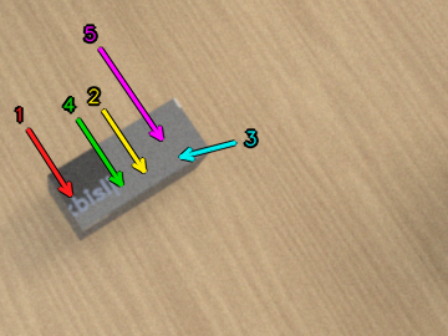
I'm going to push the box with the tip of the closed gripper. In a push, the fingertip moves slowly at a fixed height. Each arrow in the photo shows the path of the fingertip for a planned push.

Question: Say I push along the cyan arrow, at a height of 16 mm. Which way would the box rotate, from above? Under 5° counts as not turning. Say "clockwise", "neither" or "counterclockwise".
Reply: neither

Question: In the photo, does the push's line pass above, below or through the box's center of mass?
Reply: Through it

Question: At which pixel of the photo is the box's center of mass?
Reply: (125, 171)

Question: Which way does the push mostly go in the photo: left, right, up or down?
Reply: left
